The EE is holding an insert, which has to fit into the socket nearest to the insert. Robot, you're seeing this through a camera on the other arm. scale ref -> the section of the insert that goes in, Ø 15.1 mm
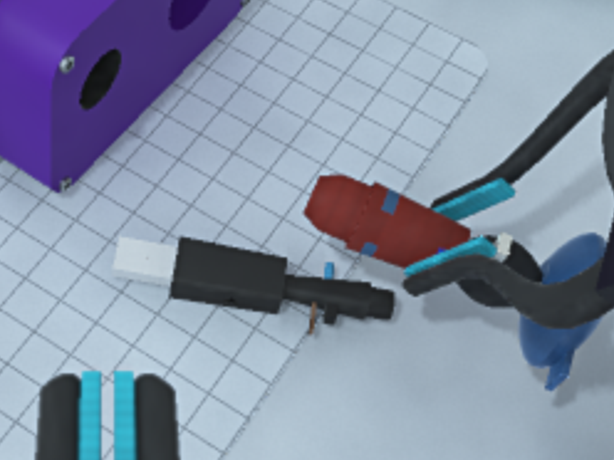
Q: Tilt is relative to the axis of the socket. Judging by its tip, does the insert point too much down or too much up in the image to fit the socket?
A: down

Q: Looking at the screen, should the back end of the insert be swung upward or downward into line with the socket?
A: downward

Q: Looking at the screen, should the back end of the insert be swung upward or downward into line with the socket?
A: downward

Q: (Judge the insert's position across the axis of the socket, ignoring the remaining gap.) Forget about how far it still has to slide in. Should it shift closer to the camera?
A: Yes

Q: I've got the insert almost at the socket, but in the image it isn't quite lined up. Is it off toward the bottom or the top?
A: top

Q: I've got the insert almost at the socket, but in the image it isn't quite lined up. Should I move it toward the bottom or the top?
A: bottom

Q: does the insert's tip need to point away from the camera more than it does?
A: yes

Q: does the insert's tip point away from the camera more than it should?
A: no

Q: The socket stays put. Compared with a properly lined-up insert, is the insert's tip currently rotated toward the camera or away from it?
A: The tip is rotated 11.0° toward the camera.
